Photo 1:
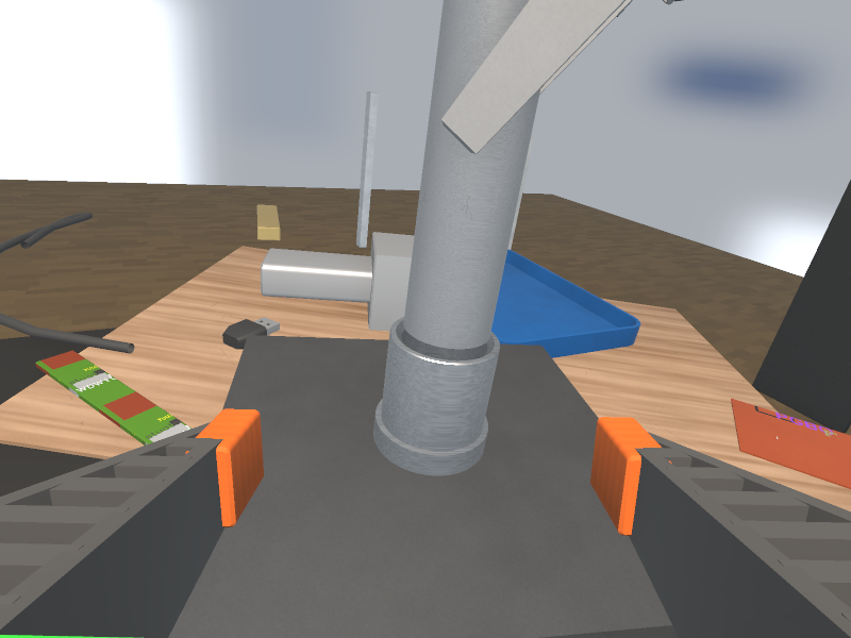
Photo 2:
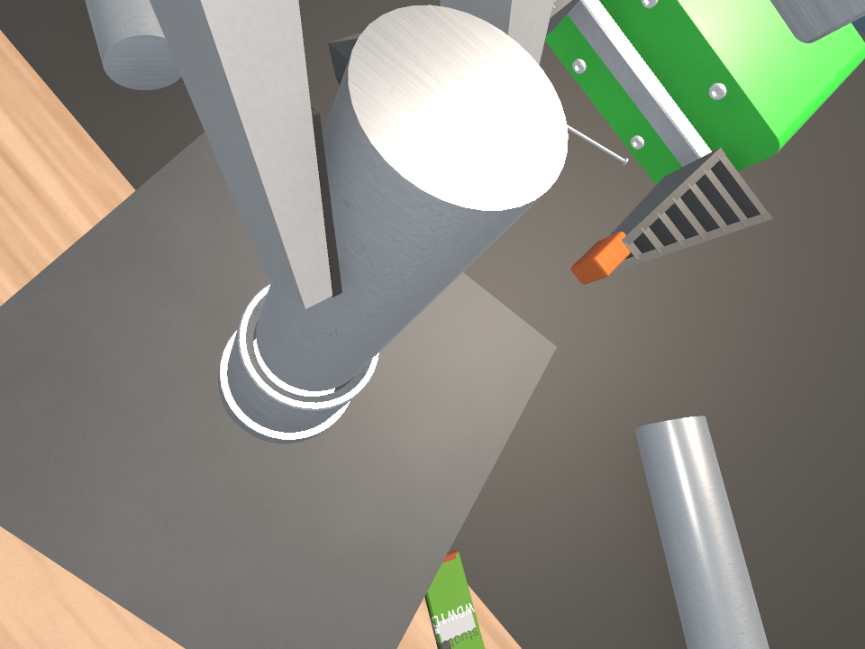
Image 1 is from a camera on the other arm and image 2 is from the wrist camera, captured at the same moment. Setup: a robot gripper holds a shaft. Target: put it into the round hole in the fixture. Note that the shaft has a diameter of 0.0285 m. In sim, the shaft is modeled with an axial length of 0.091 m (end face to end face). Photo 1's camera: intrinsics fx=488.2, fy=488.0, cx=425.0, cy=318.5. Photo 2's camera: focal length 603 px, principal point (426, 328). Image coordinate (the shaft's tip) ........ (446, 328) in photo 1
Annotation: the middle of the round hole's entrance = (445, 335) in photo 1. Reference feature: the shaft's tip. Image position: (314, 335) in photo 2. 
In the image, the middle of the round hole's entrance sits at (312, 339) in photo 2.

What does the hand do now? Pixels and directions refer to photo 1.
It's lined up and straight, so push it straight in.
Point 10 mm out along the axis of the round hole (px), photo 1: (449, 307)
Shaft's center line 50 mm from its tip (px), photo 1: (472, 171)
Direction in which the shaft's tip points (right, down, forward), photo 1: [-0.13, 0.90, 0.41]
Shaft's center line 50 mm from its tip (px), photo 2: (369, 251)
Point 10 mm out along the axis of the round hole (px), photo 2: (320, 326)
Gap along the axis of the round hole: 2.7 mm
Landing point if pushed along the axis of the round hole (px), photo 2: (312, 339)
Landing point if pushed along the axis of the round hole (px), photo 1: (445, 335)
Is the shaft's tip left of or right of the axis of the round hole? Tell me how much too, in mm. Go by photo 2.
Left, 0.1 mm
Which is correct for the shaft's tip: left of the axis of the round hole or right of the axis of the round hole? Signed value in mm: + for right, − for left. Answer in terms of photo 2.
-0.1
